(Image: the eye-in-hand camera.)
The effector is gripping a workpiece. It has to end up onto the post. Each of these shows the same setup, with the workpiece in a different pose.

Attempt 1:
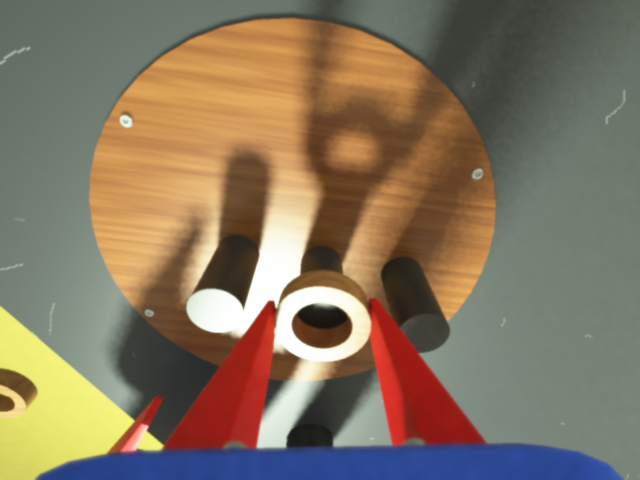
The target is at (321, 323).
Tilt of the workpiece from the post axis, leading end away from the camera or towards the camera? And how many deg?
0°

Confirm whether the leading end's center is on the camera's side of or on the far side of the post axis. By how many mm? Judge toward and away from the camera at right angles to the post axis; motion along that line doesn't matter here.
10.8 mm to the camera's side

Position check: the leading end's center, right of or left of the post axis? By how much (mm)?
0.6 mm right
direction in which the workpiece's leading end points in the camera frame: [0.05, -0.47, 0.88]

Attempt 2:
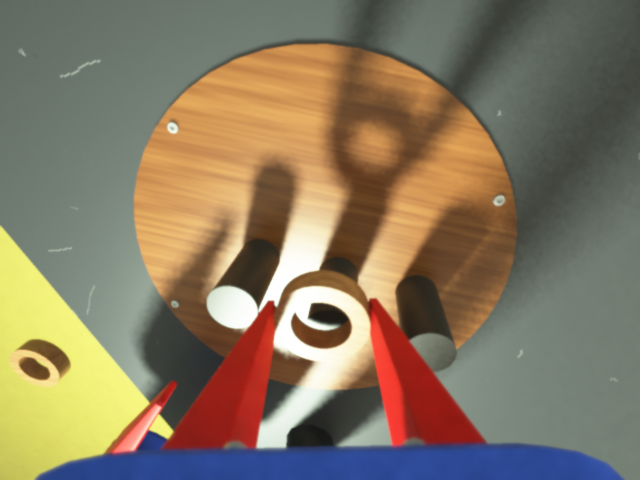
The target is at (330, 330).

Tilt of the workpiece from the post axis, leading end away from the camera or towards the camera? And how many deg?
2° towards

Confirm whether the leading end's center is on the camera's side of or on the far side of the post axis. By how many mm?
17.9 mm to the camera's side

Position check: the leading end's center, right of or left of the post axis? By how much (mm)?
4.8 mm left
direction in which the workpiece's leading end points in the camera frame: [0.09, -0.47, 0.88]
